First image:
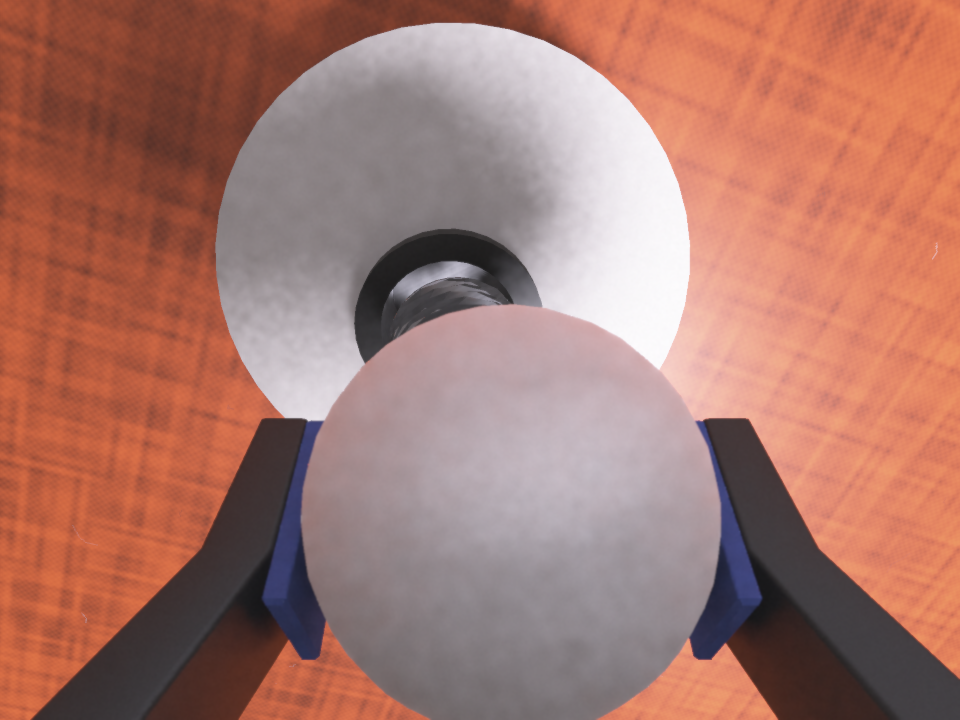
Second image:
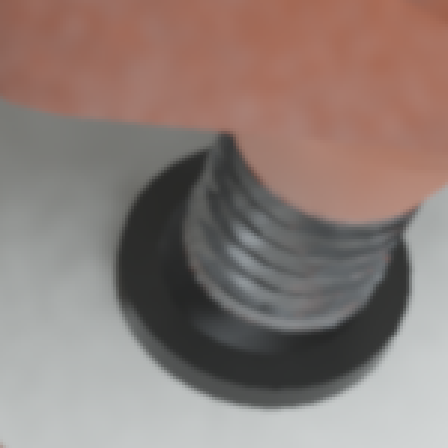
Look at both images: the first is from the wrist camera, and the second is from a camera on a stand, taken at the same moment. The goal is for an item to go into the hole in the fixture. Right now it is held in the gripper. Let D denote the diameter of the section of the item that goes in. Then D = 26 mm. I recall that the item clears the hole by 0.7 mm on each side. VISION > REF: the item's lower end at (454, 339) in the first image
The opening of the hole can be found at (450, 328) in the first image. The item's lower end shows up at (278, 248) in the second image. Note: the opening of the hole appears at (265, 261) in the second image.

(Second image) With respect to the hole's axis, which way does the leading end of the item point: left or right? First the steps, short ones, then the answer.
Leading end at (278, 248)
20 mm back along its center line: (325, 156)
If it were straight, that would be at (307, 156)
The difference has a component of 17.0 px right
At about 8.56 px/mm, that's 17.0 / 8.56 = 2.0 mm
Its rear end leans asin(2.0 / 20) = 6° that way, so its leading end points left
So: left

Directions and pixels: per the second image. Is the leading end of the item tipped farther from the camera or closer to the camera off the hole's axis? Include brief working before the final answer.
If it were straight, the item would be seen about 34° from end-on
It's seen about 37° from end-on
Its rear end leans 37 - 34 = 3° farther from the camera, so its leading end points closer to the camera
So: closer

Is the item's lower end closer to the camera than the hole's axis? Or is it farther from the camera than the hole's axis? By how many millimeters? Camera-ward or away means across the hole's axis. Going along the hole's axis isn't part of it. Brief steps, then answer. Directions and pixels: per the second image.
The second image: leading end at (278, 248), hole at (265, 261)
The first image: leading end at (454, 339), hole at (450, 328)
Let g be the gap along the axis, d the offset away from the second image's camera, and s the offset to the right in the second image
s ≈ 1.0 mm
In the second image it looks 2.1 mm out along the axis: 0.56 g + 0.83 d = 2.1
In the first image it looks 2.0 mm out along the axis: 0.34 g - 0.93 d + 0.15 s = 2.0
Solving: g = 4.3 mm, d = -0.4 mm
So: 0.4 mm closer

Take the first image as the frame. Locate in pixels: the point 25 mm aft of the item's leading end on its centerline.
(472, 393)

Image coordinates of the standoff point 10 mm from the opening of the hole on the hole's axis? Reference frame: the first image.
(449, 347)

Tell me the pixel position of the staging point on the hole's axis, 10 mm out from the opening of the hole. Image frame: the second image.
(279, 218)

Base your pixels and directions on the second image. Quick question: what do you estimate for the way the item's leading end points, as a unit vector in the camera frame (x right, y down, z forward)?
[-0.13, 0.49, 0.86]

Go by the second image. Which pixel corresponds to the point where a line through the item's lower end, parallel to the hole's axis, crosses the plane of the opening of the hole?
(272, 266)

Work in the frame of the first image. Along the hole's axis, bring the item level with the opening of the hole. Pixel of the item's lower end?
(454, 331)
